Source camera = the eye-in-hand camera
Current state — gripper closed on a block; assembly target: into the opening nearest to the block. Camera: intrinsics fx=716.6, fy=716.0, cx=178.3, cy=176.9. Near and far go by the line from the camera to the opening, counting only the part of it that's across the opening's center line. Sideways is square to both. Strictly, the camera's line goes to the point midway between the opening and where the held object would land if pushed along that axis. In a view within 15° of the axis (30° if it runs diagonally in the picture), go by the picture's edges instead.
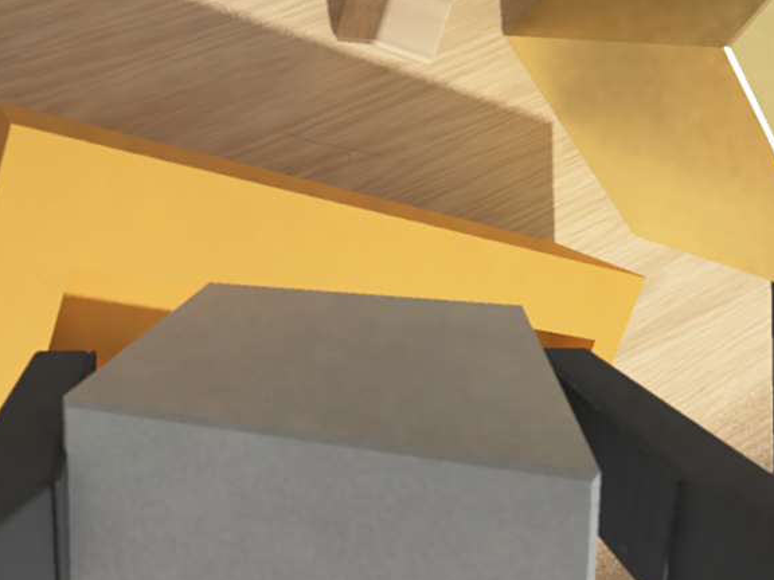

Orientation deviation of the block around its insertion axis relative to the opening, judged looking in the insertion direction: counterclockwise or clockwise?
counterclockwise
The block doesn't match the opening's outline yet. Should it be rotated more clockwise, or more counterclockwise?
It should be rotated more clockwise.
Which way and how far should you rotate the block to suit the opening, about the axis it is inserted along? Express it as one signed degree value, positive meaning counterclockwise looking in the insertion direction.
-18°
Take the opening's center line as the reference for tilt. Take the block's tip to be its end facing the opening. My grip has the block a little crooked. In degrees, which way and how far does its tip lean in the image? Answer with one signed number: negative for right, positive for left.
-23°
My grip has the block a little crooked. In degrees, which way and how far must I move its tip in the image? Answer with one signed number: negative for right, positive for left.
23°
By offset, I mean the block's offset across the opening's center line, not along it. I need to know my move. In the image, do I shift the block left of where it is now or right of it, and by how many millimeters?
Left of it, 24.0 mm
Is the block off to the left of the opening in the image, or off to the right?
It's off to the right.
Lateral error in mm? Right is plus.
24.0 mm
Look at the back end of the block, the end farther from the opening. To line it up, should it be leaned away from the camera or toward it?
Away
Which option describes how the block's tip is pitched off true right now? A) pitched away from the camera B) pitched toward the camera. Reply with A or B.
A
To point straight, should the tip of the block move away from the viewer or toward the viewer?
toward
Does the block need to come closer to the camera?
No.
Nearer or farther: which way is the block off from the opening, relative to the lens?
Nearer
